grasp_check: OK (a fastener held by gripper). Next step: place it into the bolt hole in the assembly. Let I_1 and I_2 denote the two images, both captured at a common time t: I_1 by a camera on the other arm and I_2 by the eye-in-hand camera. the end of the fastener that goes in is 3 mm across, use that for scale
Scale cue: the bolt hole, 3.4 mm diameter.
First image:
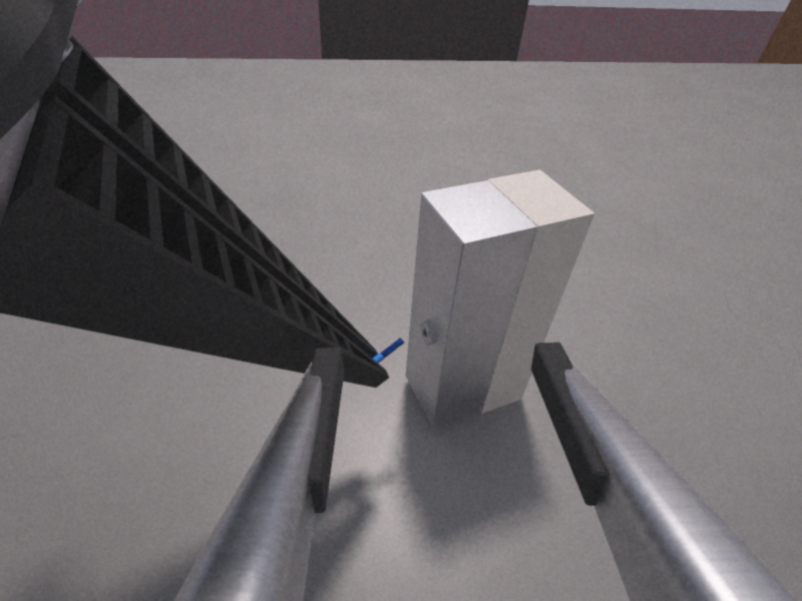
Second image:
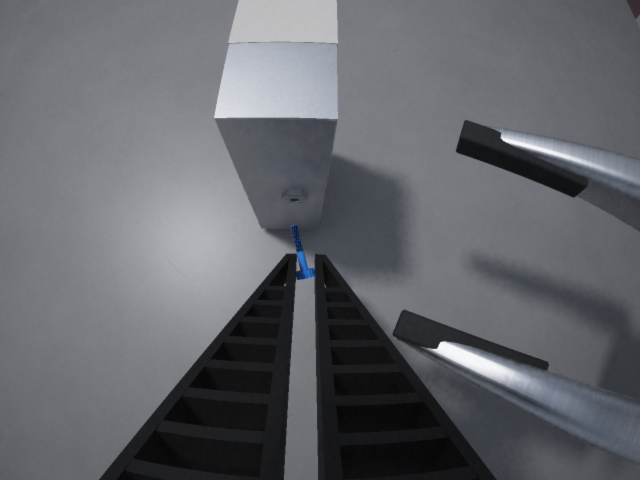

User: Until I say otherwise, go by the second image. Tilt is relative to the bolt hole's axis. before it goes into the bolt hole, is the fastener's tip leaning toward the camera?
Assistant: yes
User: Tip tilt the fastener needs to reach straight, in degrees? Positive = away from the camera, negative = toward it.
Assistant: +14°
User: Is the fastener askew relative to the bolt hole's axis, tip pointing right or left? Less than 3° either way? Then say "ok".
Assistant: left
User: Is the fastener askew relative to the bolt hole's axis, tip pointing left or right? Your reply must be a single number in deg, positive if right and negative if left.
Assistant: -15
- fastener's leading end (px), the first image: (402, 340)
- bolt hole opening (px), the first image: (424, 333)
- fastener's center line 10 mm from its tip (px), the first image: (382, 355)
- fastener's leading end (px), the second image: (293, 225)
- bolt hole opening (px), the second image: (294, 200)
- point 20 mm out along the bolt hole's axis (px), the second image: (292, 252)
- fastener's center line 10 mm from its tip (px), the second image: (299, 251)
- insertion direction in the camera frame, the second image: [0.02, -0.97, 0.24]
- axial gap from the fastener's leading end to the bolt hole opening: 1.0 cm
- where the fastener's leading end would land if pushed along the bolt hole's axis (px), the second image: (294, 200)
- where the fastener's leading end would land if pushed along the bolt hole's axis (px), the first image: (424, 333)
